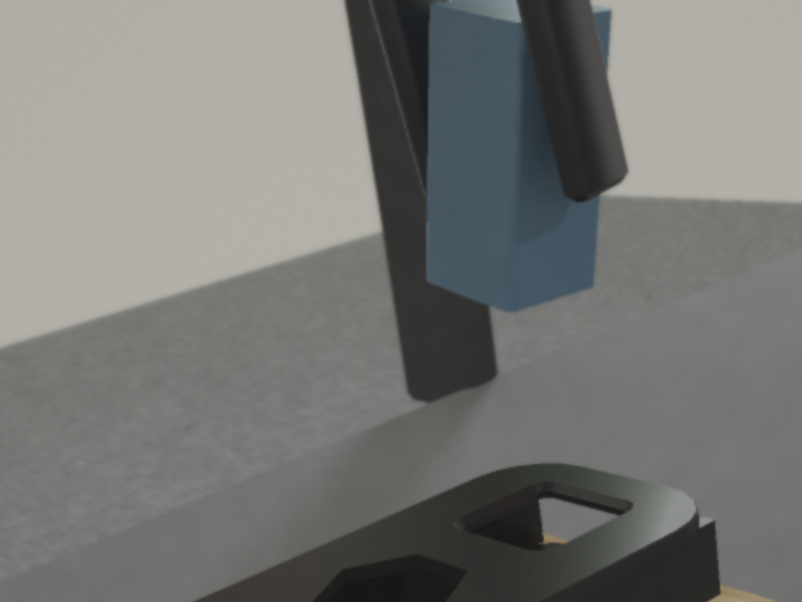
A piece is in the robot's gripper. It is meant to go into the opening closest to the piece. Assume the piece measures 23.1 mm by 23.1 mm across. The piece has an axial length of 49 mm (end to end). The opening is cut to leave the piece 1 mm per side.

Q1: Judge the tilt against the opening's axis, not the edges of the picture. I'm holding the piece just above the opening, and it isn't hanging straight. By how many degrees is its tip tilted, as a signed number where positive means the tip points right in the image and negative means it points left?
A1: -9°

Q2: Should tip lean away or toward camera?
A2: toward

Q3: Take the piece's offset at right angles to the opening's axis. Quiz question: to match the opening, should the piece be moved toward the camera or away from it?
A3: Away from it

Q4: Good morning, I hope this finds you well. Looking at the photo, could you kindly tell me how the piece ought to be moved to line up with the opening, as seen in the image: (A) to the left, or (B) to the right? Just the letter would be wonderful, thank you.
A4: B

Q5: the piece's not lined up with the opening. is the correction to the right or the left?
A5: to the right

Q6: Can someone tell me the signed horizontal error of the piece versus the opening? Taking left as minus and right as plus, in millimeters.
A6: -1 mm
